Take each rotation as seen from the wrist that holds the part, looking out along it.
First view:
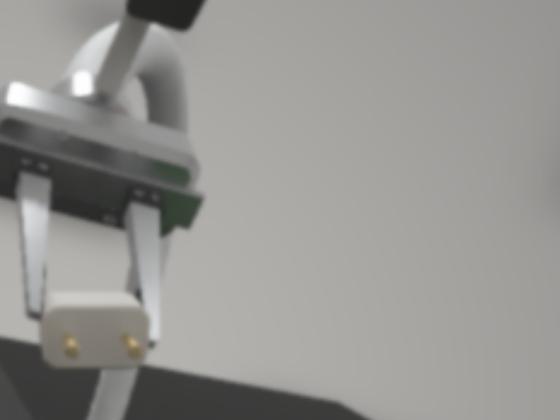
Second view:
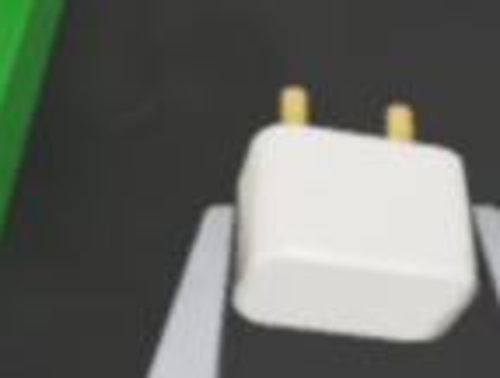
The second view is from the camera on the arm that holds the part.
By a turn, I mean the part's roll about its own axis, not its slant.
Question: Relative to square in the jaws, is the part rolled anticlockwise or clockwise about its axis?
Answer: clockwise
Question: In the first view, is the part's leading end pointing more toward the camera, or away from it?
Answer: toward
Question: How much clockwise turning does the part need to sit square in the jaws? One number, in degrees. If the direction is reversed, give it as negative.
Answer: -14.0
